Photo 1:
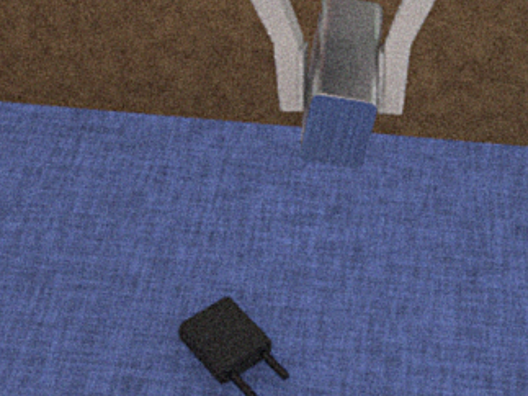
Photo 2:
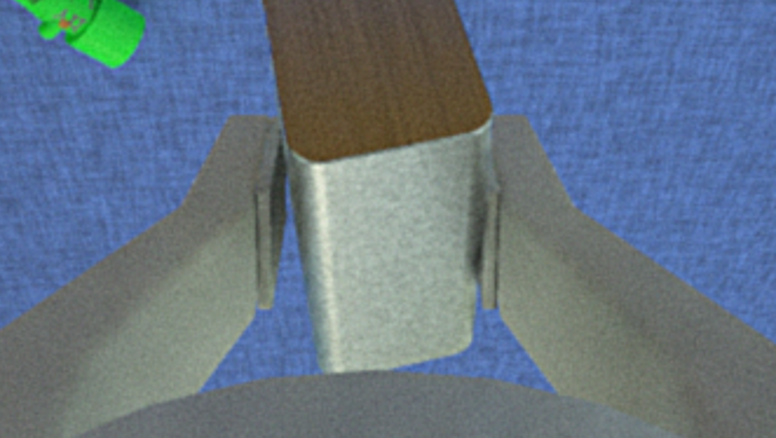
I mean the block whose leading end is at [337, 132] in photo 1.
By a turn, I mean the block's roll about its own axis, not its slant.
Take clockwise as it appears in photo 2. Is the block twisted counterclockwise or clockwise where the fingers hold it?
counterclockwise
